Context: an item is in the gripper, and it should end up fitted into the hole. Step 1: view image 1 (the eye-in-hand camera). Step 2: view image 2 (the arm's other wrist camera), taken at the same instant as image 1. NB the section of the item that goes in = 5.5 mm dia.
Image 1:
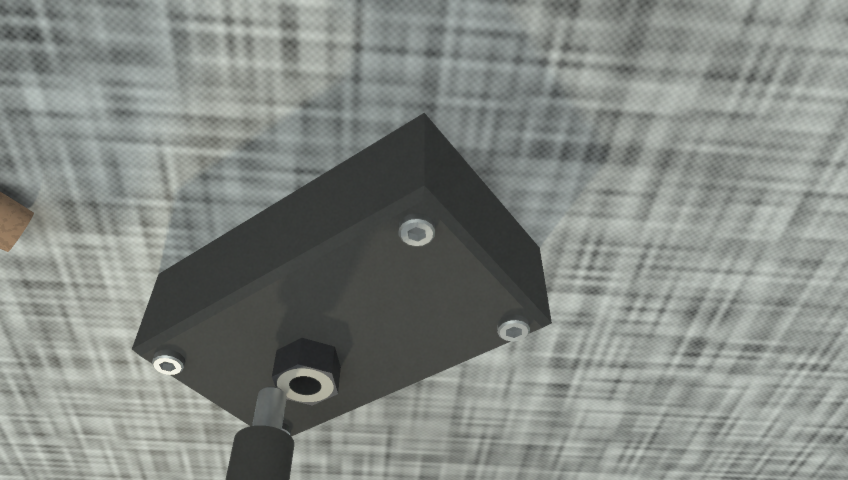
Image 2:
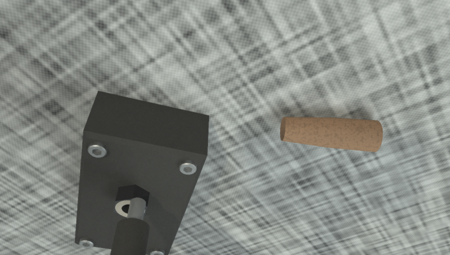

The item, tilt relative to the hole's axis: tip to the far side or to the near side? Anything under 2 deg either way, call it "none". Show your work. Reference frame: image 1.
If it were straight, the item would be seen about 55° from end-on
It's seen about 55° from end-on
Its back end leans 55 - 55 = 0°
Answer: none
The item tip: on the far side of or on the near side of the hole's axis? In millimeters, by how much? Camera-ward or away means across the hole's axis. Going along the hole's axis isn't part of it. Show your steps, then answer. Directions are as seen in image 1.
Image 1: tip at (273, 392), hole at (305, 385)
Image 2: tip at (138, 200), hole at (130, 209)
Let g be the gap along the axis, d the offset away from image 1's camera, and s the offset to the right in image 1
s ≈ -5.9 mm
In image 1 it looks 1.9 mm out along the axis: 0.82 g + 0.58 d + 0.01 s = 1.9
In image 2 it looks -3.4 mm out along the axis: 0.83 g - 0.42 d + 0.37 s = -3.4
Solving: g = 0.1 mm, d = 3.2 mm
Answer: Far side, 3.2 mm
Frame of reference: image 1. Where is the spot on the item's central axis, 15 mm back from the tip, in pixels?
(260, 461)
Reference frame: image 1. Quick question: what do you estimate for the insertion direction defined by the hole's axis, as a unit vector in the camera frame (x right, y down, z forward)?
[0.00, -0.69, 0.73]
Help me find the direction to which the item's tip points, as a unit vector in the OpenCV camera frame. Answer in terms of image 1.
[0.00, -0.69, 0.73]
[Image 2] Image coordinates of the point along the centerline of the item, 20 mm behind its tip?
(128, 251)
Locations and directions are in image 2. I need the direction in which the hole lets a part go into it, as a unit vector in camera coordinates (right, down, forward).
[0.00, -0.69, 0.73]
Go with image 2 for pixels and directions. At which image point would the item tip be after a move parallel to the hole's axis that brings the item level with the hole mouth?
(138, 200)
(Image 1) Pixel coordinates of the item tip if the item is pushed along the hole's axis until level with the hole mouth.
(273, 391)
